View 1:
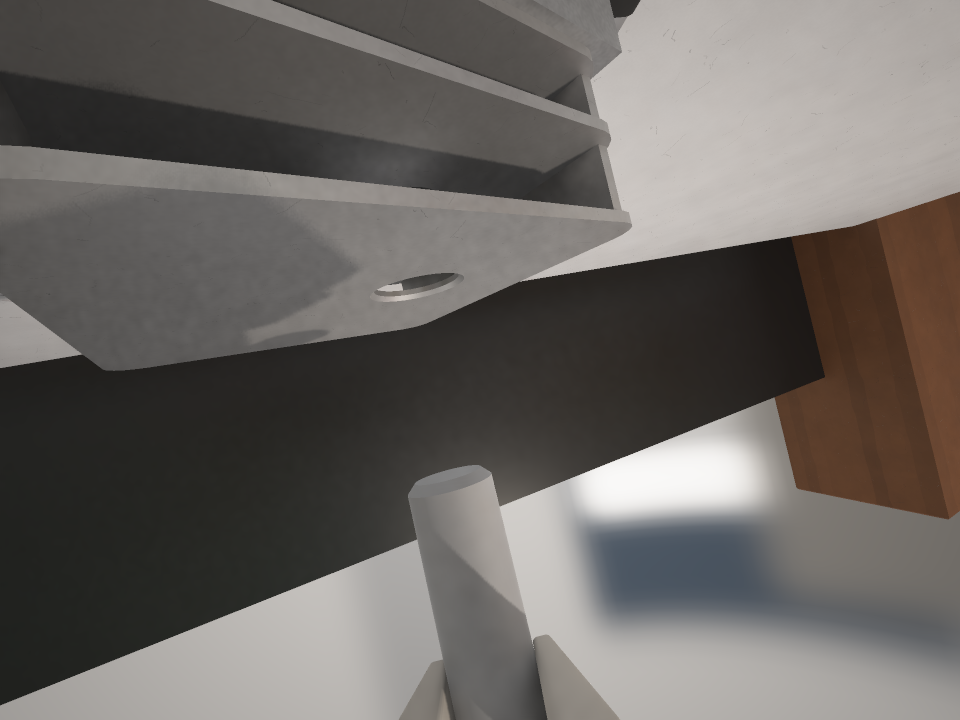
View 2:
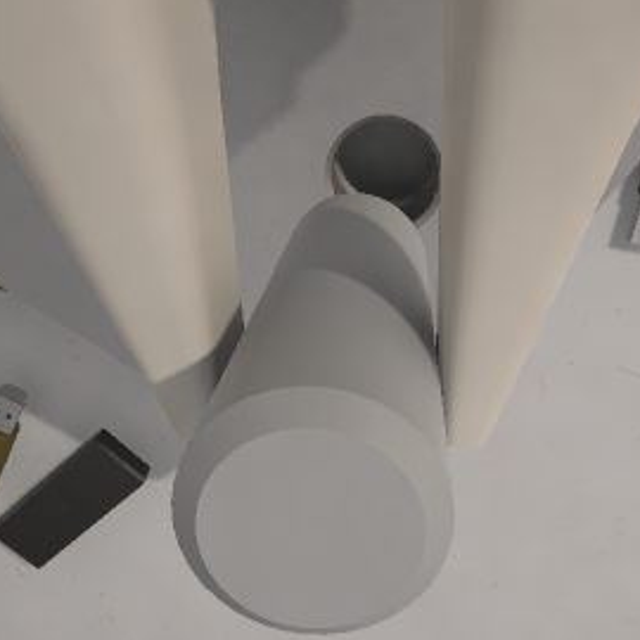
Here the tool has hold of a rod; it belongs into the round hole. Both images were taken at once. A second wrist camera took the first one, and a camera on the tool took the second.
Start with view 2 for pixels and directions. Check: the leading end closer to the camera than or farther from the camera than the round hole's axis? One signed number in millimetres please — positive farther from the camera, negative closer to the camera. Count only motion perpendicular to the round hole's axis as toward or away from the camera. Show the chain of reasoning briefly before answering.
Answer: View 2: leading end at (356, 262), round hole at (384, 178)
View 1: leading end at (448, 474), round hole at (418, 288)
Let g be the gap along the axis, d the offset away from view 2's camera, and s the offset to the right in view 2
s ≈ -3.2 mm
In view 2 it looks 11.2 mm out along the axis: 0.26 g + 0.97 d + 0.03 s = 11.2
In view 1 it looks 41.5 mm out along the axis: 0.98 g + 0.21 d = 41.5
Solving: g = 42.3 mm, d = 0.3 mm
Final answer: 0.3

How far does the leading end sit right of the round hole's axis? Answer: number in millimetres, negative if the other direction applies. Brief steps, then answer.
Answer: Leading end at (356, 262), round hole at (384, 178)
Gap along the axis ≈ 42.4 mm
Pushed straight in, it lands at (366, 178)
Its miss has a component of 18.1 px left
Scale that way ≈ 5.63 px/mm
Offset = 18.1 / 5.63 = 3.2 mm
Final answer: -3.2

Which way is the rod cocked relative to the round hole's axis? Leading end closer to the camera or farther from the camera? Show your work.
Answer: Leading end at (356, 262)
50 mm back along its center line: (335, 391)
If it were straight, that would be at (334, 447)
The difference has a component of 54.0 px closer to the camera
At about 9.42 px/mm, that's 54.0 / 9.42 = 5.7 mm
Its tail end leans asin(5.7 / 50) = 7° that way, so its leading end points farther from the camera
Final answer: farther
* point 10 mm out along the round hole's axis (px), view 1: (428, 331)
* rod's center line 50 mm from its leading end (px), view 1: (502, 712)
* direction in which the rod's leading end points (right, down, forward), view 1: [-0.24, -0.96, 0.12]
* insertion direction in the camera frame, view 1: [-0.23, -0.97, 0.00]
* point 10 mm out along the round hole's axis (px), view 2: (383, 194)
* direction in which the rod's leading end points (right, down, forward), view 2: [-0.01, -0.46, 0.89]
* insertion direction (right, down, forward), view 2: [0.00, -0.56, 0.83]
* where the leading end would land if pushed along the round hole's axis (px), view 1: (404, 291)

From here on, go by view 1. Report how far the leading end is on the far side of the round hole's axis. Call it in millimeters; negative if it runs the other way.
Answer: 0.4

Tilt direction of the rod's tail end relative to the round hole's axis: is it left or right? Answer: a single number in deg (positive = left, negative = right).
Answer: 1

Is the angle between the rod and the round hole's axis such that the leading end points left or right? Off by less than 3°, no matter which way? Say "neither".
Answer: neither
